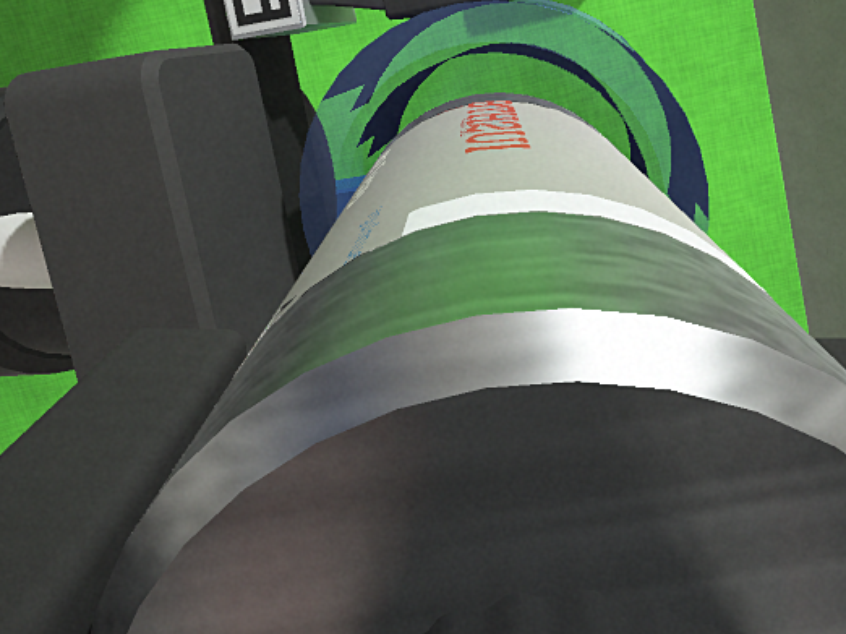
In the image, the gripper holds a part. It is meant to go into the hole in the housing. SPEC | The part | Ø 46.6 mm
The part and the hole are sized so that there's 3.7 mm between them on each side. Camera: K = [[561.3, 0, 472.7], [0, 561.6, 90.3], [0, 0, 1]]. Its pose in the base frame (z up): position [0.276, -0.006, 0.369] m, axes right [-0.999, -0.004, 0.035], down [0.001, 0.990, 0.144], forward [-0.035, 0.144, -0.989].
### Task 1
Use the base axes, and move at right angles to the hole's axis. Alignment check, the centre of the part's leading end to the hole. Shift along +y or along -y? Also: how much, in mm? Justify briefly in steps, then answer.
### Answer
Move right ≈ -1.8 mm, along [-0.94, 0.28, 0.18]
Move to the far side ≈ -1.6 mm, along [0.28, 0.96, -0.05]
y: -1.8 × 0.28 + -1.6 × 0.96 = -2.0 mm
Answer: -y, 2.0 mm
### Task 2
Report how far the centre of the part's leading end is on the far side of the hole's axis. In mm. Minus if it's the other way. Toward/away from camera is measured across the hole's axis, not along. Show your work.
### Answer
Leading end at (497, 227), hole at (492, 208)
Gap along the axis ≈ 3.4 mm
Pushed straight in, it lands at (500, 220)
Its miss has a component of 8.8 px to the far side
Scale that way ≈ 5.45 px/mm
Offset = 8.8 / 5.45 = 1.6 mm
Answer: 1.6
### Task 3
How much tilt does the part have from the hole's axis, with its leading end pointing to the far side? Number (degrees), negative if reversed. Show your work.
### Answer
Leading end at (497, 227)
50 mm back along its center line: (524, 465)
If it were straight, that would be at (429, 462)
The difference has a component of 25.7 px to the near side
At about 10.79 px/mm, that's 25.7 / 10.79 = 2.4 mm
Its rear end leans asin(2.4 / 50) = 3° that way, so its leading end points to the far side
Answer: 3
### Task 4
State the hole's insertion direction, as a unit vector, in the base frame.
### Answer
[-0.19, 0.00, -0.98]
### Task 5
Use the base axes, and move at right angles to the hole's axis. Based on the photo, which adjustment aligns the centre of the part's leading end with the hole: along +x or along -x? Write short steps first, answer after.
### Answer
Move right ≈ -1.8 mm, along [-0.94, 0.28, 0.18]
Move to the far side ≈ -1.6 mm, along [0.28, 0.96, -0.05]
x: -1.8 × -0.94 + -1.6 × 0.28 = 1.2 mm
Answer: +x
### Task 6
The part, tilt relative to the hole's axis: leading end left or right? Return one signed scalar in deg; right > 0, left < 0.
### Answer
-8
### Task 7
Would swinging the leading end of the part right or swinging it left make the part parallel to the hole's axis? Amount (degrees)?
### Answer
Right, 8°
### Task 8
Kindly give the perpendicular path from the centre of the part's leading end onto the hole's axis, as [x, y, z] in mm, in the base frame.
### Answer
[1.3, -2.1, -0.2]
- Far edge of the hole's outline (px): (450, 342)
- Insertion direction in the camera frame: [0.15, -0.14, 0.98]
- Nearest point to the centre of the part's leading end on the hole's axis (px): (490, 215)
